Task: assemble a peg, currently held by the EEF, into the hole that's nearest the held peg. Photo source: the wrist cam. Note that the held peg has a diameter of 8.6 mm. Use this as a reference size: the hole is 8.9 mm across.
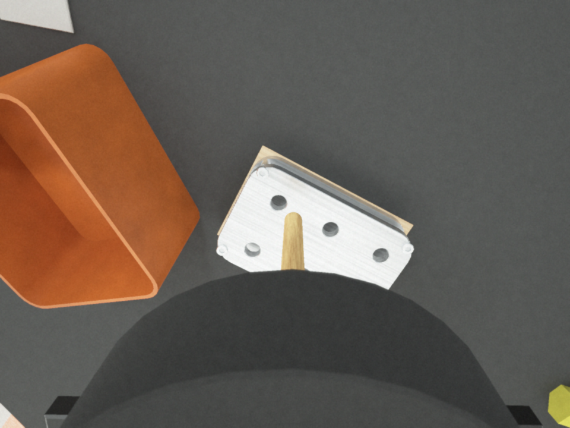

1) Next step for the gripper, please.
Tilt the peg's tail end 3 degrees away from the camera, pivoting on its tip. Shift the peg 9 mm left and 3 mm away from the camera. Then push it straight in.
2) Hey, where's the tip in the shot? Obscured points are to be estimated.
[293, 219]
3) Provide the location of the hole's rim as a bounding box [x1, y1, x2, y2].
[270, 195, 286, 210]
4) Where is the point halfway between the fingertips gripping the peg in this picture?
[292, 276]
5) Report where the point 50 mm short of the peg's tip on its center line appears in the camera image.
[292, 263]
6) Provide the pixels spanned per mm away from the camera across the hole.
1.7
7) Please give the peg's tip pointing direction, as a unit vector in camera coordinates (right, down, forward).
[0.02, -0.31, 0.95]
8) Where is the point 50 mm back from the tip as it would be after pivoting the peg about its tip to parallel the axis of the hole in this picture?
[288, 269]
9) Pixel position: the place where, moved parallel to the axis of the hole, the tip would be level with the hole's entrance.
[295, 200]
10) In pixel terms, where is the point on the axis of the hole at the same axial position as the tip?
[274, 222]
